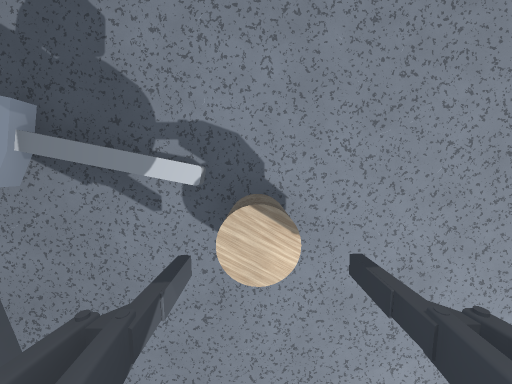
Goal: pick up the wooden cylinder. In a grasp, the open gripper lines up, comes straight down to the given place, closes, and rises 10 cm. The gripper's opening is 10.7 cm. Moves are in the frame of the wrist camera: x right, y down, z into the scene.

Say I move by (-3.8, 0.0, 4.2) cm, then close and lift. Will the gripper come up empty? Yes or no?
Yes
